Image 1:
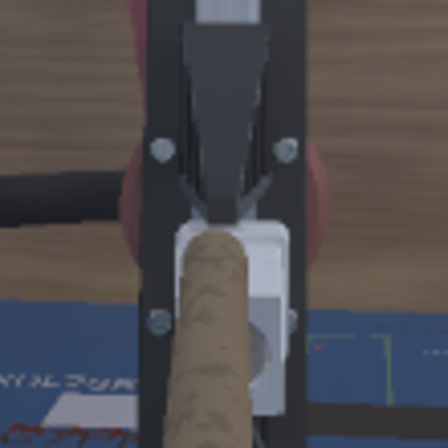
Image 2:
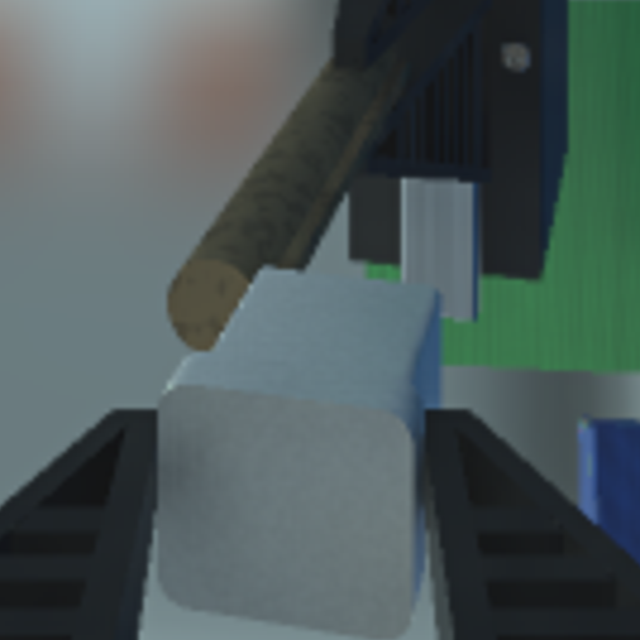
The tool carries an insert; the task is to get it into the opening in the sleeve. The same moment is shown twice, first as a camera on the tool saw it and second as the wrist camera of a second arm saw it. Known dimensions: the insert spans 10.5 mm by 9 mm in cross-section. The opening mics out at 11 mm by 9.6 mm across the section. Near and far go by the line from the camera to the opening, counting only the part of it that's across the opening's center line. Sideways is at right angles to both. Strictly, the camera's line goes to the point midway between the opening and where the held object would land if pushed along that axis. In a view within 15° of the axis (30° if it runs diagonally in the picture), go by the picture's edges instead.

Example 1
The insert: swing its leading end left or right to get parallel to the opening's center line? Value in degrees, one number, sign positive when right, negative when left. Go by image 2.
0

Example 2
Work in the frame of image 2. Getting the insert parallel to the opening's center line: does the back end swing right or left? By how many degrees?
0 degrees
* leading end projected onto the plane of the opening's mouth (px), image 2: (212, 309)
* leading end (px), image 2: (212, 308)
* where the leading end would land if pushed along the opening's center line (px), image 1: (214, 262)
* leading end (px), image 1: (214, 262)
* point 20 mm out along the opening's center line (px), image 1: (231, 430)
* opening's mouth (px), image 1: (232, 355)
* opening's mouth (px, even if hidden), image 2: (348, 353)
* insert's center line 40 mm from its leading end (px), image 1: (209, 405)
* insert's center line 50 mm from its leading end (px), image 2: (332, 118)

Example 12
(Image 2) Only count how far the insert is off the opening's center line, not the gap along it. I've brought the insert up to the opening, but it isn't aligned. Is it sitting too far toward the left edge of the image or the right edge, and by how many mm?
The left edge, 12.7 mm

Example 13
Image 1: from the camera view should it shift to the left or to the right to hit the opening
to the right

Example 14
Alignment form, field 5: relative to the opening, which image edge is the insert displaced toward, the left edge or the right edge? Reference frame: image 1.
Left edge
